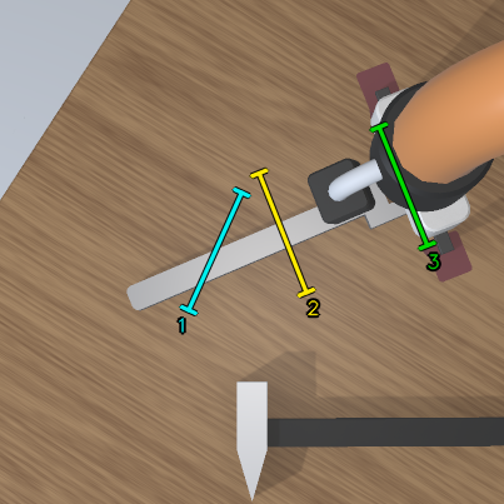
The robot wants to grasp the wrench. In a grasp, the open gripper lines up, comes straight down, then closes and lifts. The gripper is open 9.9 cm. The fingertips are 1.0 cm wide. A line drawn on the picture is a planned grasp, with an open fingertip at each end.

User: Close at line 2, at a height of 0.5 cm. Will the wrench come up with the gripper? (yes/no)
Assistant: yes
